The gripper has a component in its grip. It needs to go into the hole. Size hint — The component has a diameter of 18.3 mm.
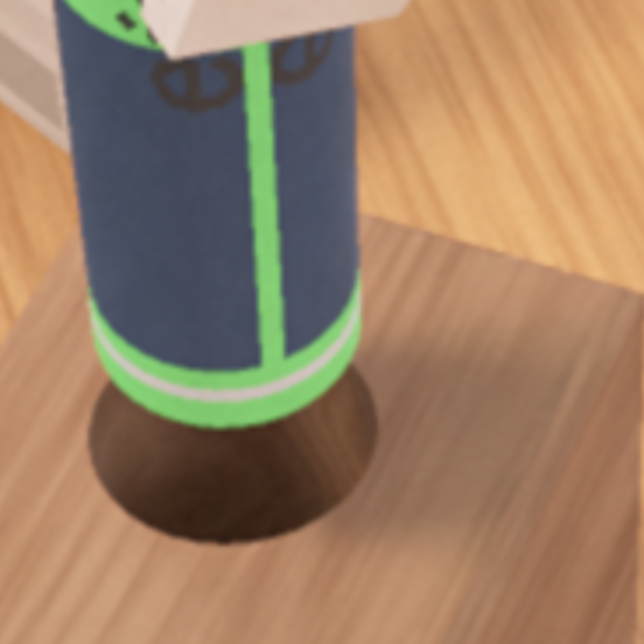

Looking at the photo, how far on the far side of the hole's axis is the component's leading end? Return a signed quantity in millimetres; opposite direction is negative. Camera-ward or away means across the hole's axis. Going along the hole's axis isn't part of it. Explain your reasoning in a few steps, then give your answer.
Lower end at (227, 321), hole at (232, 429)
Gap along the axis ≈ 13.5 mm
Pushed straight in, it lands at (240, 444)
Its miss has a component of 15.8 px toward the camera
Scale that way ≈ 10.88 px/mm
Offset = 15.8 / 10.88 = 1.5 mm
So: -1.5
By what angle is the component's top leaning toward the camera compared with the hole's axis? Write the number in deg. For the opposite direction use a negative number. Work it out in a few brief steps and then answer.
If it were straight, the component would be seen about 41° from end-on
It's seen about 38° from end-on
Its top leans 41 - 38 = 3° toward the camera, so its lower end points away from the camera
So: 3
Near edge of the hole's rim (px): (245, 544)
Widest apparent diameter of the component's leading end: 268 px
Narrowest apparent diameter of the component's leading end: 211 px
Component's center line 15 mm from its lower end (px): (217, 179)
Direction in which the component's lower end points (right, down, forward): [0.02, 0.57, 0.82]
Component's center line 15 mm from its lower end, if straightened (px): (211, 169)
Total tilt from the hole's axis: 4°
